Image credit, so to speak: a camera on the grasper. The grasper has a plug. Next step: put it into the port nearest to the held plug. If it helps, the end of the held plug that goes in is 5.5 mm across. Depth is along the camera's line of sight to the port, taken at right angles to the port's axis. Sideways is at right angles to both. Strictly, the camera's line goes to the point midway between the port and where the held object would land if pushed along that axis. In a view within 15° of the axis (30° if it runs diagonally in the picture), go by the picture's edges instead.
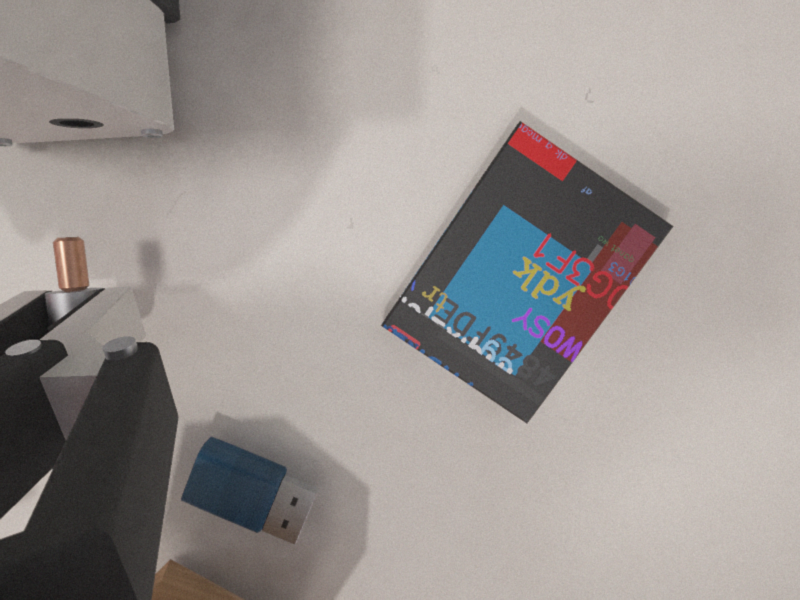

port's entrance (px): (77, 123)
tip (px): (68, 237)
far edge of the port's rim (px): (77, 126)
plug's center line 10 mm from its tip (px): (74, 285)
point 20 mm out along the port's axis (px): (88, 223)
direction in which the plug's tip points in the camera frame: [-0.06, -0.99, -0.11]
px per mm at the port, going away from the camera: 1.0
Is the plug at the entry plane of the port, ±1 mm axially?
no
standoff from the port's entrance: 22.5 mm
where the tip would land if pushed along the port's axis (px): (54, 124)
